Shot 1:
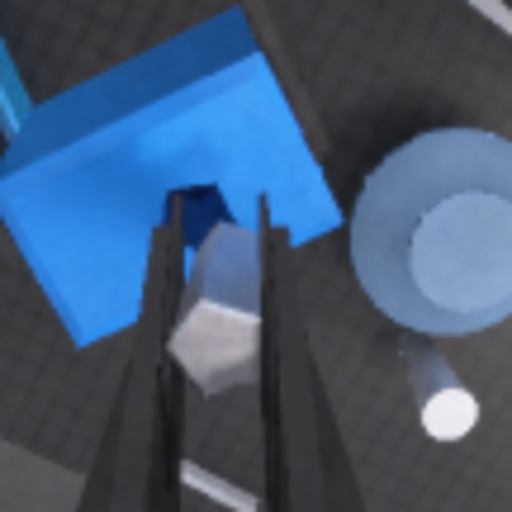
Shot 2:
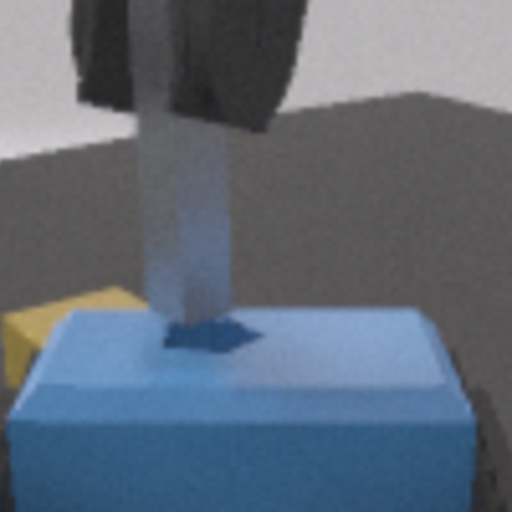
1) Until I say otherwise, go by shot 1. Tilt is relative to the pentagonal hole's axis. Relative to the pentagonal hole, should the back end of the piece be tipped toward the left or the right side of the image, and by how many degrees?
Toward the right side, 3.1 degrees
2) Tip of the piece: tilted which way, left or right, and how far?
3.1° to the right
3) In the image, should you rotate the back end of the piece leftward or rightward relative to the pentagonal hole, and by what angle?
Rightward, 3.1°
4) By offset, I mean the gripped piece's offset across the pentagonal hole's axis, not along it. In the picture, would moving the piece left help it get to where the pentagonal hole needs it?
Yes
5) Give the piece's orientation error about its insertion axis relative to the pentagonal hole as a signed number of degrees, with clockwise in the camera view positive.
25.8°
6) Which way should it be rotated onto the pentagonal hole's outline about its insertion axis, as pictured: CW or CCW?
CCW
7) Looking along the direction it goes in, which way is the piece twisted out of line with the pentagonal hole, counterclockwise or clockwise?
It's twisted 25.8° clockwise out of line.
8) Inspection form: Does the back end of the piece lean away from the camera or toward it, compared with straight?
The back end leans 11.6° toward the camera.
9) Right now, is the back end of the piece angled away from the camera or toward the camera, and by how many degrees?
Toward the camera, 11.6 degrees
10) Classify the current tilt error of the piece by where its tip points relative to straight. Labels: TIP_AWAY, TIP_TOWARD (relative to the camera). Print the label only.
TIP_AWAY
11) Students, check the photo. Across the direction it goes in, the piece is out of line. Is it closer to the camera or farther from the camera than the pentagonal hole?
Farther
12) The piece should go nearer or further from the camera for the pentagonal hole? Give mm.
Nearer, 5 mm.
